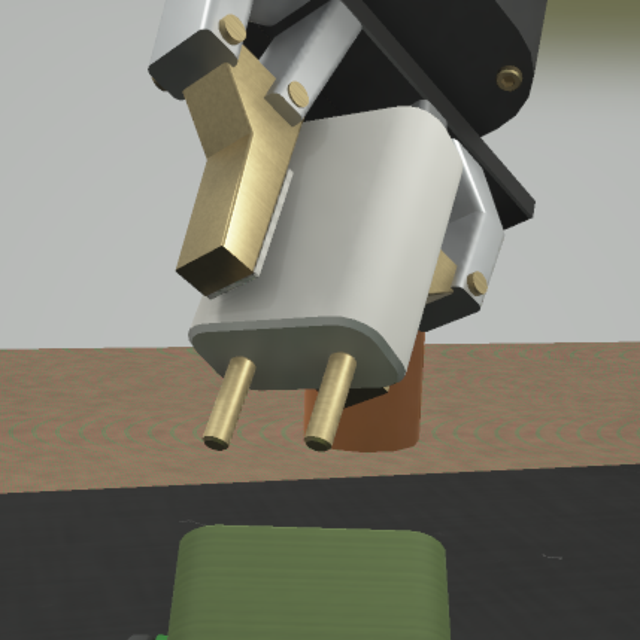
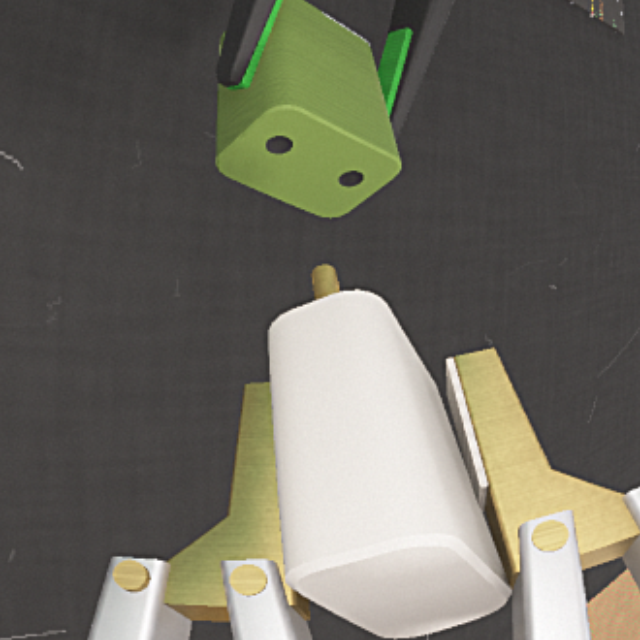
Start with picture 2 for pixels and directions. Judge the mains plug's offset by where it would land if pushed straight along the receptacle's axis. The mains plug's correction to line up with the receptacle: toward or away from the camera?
Toward
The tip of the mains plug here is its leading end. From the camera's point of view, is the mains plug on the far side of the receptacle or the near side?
The far side
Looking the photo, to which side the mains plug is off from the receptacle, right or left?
Right
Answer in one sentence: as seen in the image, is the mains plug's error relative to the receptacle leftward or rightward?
Its error is rightward.
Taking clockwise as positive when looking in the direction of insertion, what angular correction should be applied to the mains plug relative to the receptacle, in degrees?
-27°
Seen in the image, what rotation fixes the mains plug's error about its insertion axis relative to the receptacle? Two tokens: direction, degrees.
anticlockwise 27
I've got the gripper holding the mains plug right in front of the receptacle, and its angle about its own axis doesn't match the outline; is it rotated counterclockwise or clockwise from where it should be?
It's rotated 27° clockwise from where it should be.
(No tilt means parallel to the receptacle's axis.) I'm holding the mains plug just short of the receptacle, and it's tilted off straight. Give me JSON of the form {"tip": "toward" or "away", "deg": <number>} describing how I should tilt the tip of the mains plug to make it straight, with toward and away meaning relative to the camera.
{"tip": "toward", "deg": 21}
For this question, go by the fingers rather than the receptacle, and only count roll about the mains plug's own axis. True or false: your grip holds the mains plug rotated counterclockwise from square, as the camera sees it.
True
